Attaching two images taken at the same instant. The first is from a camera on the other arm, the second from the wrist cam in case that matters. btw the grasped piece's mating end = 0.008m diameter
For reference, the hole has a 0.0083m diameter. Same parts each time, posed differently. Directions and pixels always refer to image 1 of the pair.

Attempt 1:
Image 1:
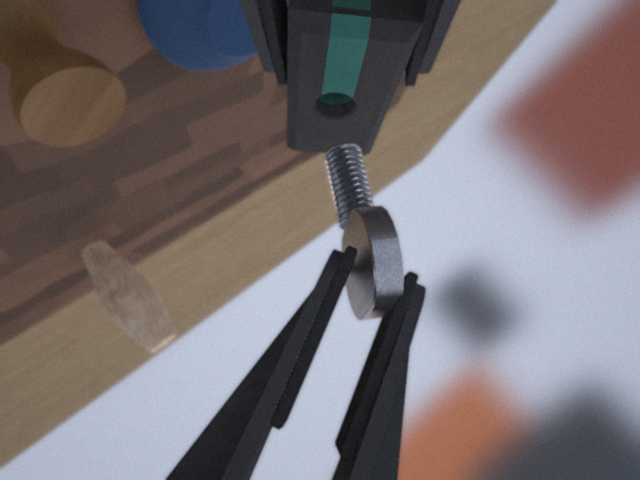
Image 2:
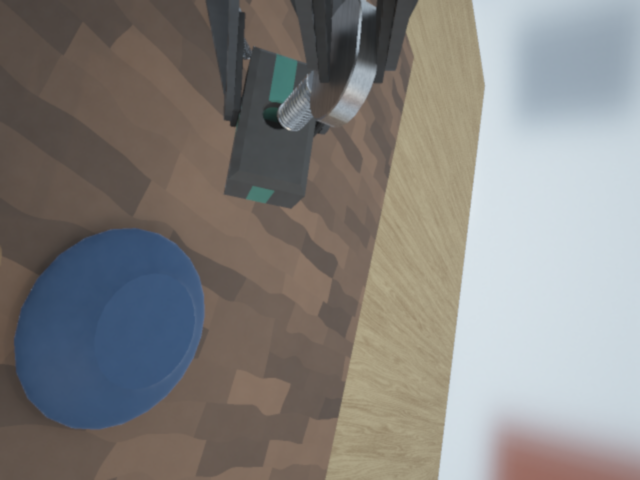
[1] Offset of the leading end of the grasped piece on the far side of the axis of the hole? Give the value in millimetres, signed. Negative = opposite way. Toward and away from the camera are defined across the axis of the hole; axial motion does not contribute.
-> 4.4
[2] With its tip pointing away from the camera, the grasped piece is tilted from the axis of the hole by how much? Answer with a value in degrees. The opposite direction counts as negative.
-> 3.2
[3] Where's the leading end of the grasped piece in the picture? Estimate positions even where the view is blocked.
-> [342, 153]
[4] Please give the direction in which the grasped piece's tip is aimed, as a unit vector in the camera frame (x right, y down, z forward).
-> [-0.16, -0.92, 0.36]
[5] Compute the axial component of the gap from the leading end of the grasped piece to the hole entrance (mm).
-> 8.2

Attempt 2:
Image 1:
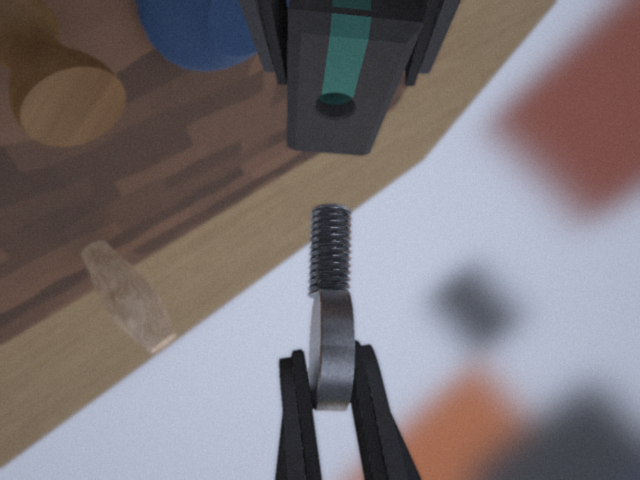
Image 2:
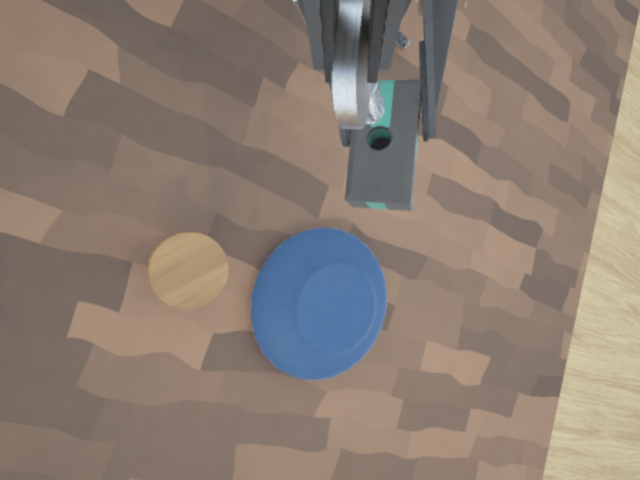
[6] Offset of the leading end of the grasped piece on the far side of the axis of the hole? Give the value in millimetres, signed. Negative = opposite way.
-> 0.1
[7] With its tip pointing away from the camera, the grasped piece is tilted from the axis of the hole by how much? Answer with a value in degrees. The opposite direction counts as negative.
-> 0.0
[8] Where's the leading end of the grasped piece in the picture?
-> [331, 210]
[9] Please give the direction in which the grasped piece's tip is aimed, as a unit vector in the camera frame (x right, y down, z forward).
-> [0.04, -0.95, 0.30]
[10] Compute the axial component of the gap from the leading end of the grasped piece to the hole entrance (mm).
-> 23.1

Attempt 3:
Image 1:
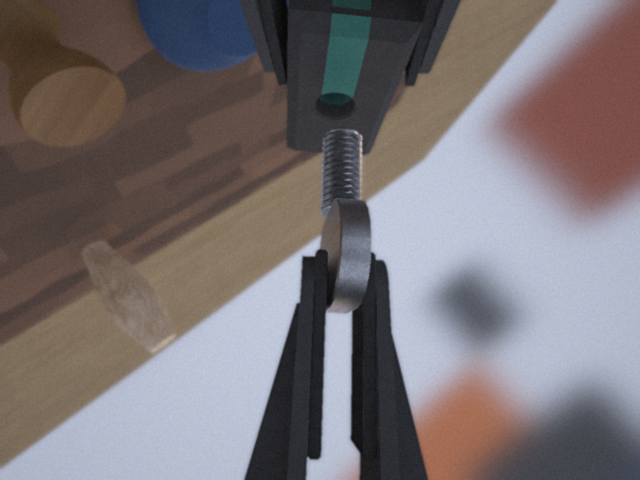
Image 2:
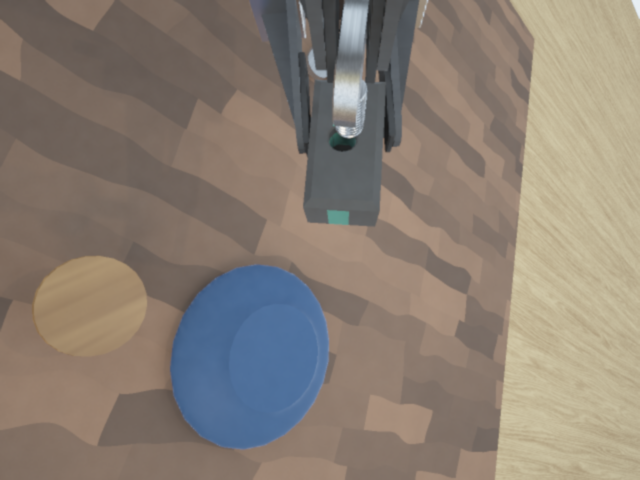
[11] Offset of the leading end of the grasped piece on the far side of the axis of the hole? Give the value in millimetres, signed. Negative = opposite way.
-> 0.1
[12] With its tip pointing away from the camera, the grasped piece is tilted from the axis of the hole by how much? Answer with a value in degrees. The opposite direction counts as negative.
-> 0.0
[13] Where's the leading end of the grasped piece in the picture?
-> [342, 137]
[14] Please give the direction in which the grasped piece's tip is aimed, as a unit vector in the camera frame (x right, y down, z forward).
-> [0.04, -0.95, 0.30]
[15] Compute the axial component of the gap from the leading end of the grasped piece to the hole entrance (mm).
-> 7.2

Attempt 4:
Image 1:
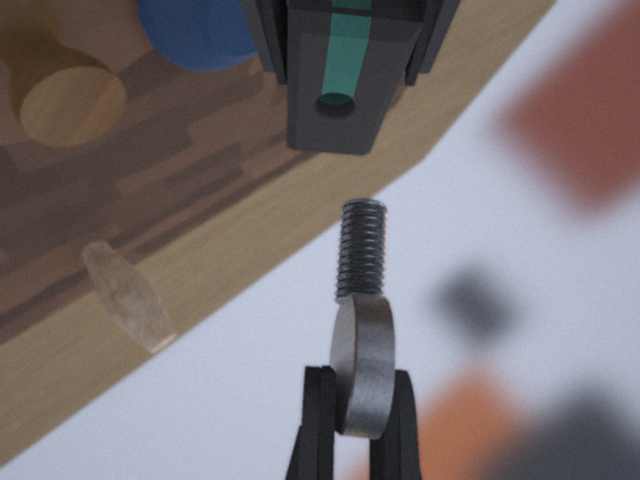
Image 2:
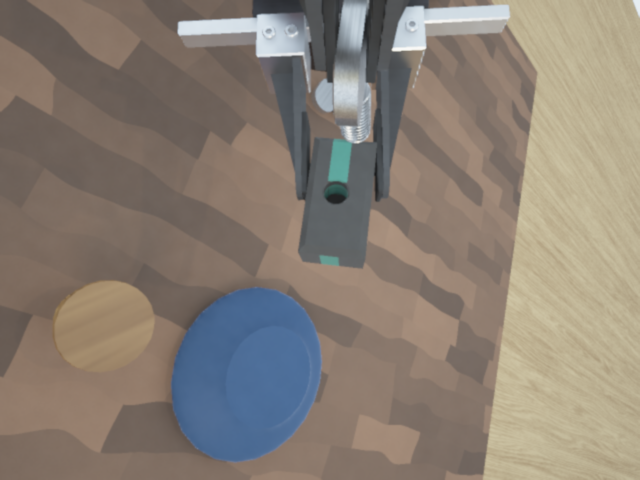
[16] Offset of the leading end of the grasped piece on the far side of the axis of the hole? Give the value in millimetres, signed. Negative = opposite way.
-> -7.2
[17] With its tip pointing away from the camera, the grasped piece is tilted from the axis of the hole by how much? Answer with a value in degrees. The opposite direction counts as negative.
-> 2.9
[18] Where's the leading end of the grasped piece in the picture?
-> [364, 207]
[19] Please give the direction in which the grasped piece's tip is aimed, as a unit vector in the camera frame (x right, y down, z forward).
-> [0.10, -0.93, 0.34]
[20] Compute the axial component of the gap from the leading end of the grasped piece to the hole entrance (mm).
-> 25.4

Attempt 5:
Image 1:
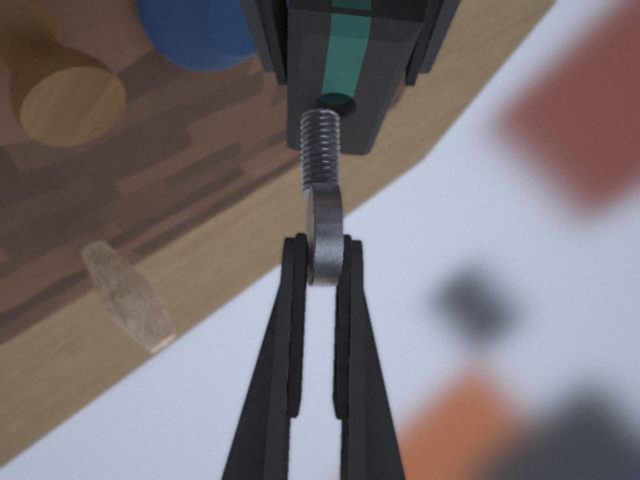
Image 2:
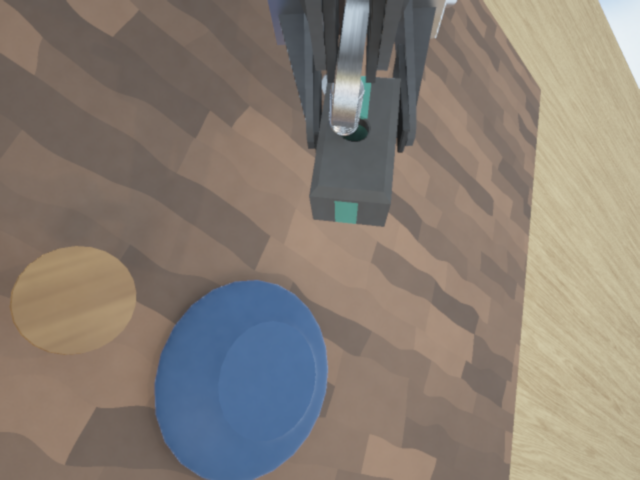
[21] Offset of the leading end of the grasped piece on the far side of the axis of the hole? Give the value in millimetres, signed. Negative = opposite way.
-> 0.0
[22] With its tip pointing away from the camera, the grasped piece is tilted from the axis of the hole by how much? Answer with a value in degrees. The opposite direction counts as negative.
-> -8.2
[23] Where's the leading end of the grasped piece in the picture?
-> [319, 116]
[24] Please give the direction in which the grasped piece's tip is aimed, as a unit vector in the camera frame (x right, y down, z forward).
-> [-0.01, -0.99, 0.16]
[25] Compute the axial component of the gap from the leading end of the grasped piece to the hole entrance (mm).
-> 2.5

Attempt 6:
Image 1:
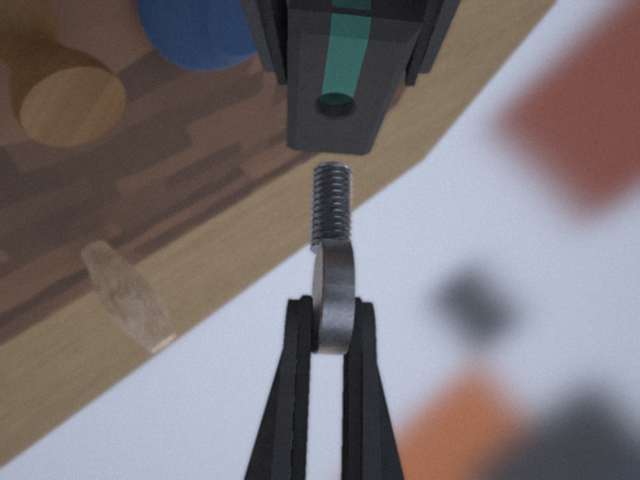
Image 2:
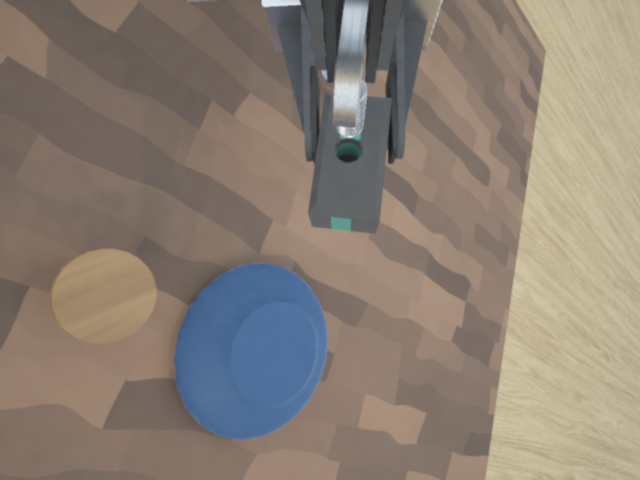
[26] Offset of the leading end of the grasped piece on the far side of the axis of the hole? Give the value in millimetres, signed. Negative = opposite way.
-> 0.0
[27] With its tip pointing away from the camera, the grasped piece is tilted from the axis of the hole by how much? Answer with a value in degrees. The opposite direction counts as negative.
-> 0.0
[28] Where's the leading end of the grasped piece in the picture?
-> [332, 170]
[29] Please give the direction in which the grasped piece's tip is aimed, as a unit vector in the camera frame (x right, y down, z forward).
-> [0.04, -0.95, 0.30]
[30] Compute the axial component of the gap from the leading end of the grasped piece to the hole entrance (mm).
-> 14.7
